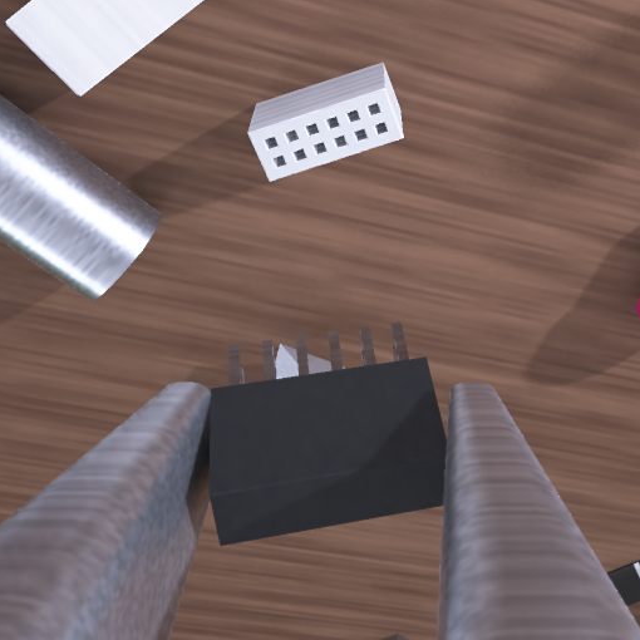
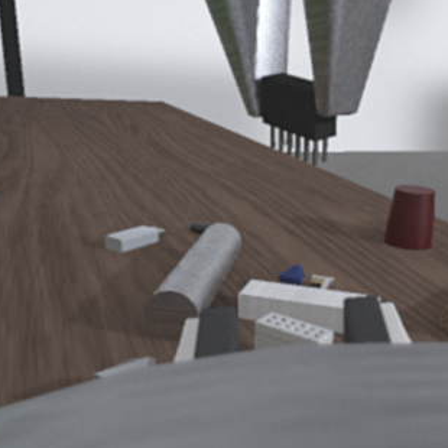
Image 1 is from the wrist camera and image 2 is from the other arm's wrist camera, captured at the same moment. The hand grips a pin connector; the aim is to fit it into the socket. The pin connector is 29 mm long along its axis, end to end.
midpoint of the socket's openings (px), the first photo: [326, 136]
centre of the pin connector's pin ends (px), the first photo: [318, 348]
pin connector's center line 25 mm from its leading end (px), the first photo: [332, 478]
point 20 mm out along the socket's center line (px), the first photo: [323, 171]
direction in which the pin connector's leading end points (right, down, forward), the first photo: [-0.22, -0.55, 0.81]
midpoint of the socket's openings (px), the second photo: [294, 325]
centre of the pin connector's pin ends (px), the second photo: [298, 154]
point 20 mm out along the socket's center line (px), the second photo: [296, 285]
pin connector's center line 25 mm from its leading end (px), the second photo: [298, 91]
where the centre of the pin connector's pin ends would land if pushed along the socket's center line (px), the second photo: [288, 329]
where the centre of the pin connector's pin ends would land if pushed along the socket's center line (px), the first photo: [332, 153]
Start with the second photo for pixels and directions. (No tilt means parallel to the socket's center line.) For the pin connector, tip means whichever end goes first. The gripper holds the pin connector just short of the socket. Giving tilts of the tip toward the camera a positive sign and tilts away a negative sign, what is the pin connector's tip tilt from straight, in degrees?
-11°
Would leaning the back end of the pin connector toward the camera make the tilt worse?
Yes
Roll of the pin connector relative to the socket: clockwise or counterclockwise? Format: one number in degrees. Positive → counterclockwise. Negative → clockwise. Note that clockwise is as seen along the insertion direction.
-17
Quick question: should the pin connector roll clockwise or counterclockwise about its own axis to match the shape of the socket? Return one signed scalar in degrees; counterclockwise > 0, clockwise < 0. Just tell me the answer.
17
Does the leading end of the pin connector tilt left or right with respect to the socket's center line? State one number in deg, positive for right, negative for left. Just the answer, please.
3
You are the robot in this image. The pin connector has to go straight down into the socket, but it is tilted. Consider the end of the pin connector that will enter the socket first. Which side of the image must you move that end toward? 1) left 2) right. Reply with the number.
1
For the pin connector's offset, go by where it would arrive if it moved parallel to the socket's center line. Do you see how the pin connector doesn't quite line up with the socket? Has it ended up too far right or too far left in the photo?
It's ended up too far left.
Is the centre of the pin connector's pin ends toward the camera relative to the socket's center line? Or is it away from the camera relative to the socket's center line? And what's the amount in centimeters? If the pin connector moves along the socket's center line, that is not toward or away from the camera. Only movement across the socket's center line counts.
toward, 0.4 cm
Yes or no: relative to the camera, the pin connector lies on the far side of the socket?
No
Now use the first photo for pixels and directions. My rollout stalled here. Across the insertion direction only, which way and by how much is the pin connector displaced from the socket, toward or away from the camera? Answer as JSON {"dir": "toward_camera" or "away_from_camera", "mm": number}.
{"dir": "away_from_camera", "mm": 4}
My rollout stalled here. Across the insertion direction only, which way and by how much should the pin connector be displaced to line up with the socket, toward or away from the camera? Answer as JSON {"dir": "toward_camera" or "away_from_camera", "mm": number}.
{"dir": "toward_camera", "mm": 4}
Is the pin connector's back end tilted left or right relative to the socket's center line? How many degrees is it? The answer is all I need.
right, 8°
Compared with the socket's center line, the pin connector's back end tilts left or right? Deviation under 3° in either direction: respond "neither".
right
